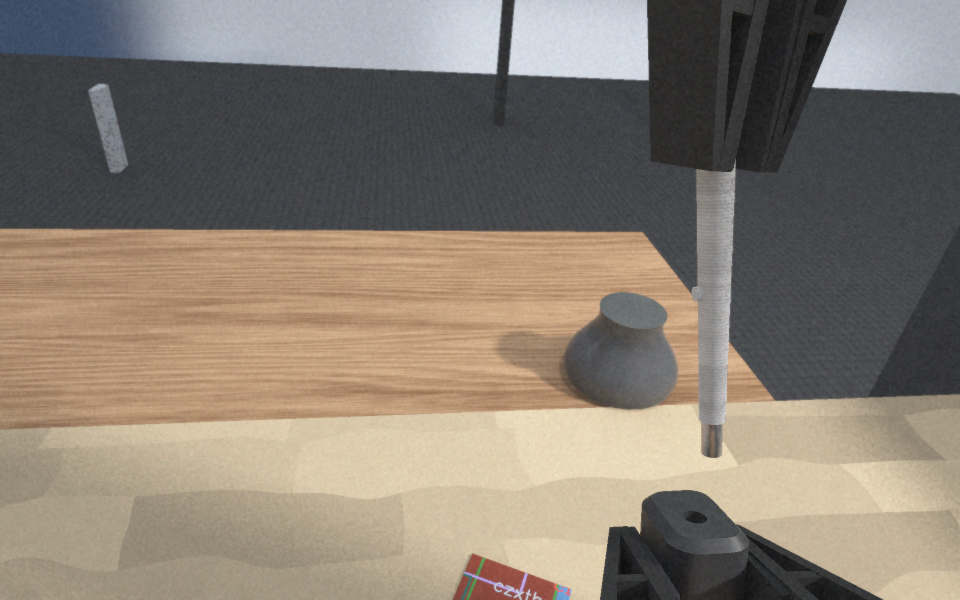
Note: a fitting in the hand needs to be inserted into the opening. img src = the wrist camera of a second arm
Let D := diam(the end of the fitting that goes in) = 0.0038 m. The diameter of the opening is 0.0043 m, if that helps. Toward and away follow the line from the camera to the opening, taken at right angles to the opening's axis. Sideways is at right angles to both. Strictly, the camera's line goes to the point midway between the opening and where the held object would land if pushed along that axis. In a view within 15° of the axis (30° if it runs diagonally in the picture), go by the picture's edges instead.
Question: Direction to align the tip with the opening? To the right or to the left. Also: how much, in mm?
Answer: 2 mm left
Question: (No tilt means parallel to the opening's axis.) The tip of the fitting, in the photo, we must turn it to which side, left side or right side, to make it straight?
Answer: left
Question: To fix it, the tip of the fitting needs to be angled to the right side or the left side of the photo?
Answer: It needs to be angled to the left side.
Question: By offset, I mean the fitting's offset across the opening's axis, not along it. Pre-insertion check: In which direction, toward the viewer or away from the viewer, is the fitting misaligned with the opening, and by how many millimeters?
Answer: Away from the viewer, 4 mm
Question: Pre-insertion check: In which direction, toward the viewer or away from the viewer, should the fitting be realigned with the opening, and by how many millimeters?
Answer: Toward the viewer, 4 mm
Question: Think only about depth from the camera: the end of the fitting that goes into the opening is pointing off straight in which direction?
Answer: Away from the camera
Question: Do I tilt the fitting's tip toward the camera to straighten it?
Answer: Yes.
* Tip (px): (711,453)
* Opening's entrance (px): (694,517)
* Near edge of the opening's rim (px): (694,522)
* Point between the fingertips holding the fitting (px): (714,166)
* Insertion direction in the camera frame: [0.00, 0.98, 0.19]
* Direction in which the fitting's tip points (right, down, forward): [0.08, 0.97, 0.24]
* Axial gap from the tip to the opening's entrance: 12 mm
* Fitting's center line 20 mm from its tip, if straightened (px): (719,349)
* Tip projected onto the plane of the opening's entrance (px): (707,509)
